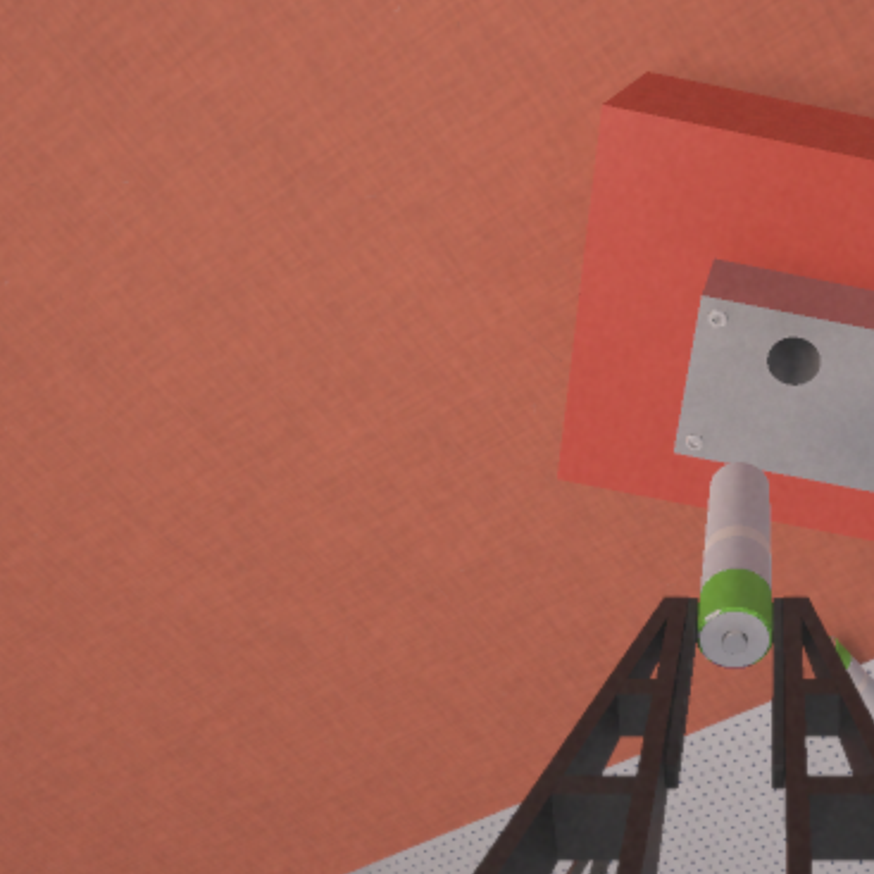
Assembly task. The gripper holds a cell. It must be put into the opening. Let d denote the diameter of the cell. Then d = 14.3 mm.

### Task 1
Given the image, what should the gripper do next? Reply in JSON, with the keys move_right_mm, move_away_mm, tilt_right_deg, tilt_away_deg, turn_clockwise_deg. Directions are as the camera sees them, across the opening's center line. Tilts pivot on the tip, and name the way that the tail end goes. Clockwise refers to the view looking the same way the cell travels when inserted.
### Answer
{"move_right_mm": 10.3, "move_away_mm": -14.2, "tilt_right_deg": -4, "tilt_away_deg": 2, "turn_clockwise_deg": 0}
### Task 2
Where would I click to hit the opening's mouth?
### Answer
(793, 361)
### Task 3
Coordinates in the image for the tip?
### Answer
(739, 487)
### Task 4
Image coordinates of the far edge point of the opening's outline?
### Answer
(791, 385)
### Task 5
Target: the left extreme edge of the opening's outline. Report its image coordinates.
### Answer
(767, 358)
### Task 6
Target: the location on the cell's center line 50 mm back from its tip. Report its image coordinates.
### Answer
(734, 639)
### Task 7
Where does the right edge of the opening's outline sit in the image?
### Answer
(820, 364)
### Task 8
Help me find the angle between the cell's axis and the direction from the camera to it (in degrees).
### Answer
33°
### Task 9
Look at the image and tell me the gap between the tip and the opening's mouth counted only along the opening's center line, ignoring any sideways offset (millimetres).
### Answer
41 mm
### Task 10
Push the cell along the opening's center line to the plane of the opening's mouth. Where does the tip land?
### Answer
(753, 401)
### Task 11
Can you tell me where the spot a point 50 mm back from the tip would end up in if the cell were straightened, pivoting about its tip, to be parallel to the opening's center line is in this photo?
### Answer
(715, 646)
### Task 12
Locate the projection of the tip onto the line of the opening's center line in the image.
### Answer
(788, 441)
